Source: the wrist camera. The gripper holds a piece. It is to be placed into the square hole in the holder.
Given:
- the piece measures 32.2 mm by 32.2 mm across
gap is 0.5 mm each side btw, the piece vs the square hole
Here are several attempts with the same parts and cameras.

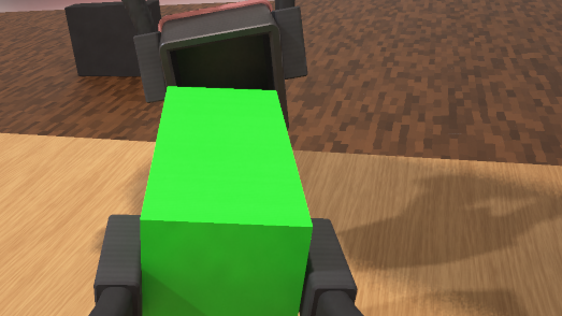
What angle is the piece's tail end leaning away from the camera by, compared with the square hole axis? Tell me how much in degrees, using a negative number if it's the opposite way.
-1
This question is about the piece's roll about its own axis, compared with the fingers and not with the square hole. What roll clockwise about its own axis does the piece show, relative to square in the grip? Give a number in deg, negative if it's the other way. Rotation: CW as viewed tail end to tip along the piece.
0
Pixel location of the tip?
[218, 137]

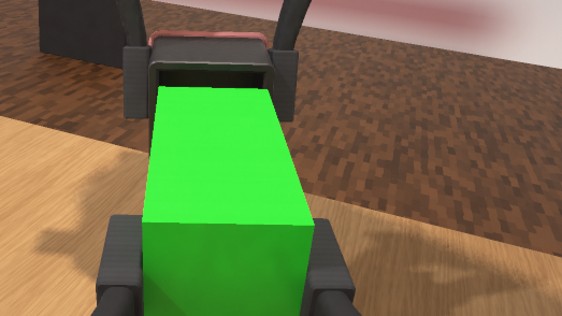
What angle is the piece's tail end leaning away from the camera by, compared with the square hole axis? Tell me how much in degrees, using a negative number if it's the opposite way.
0
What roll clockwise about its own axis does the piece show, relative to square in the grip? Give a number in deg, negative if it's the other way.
0
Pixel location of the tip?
[210, 137]
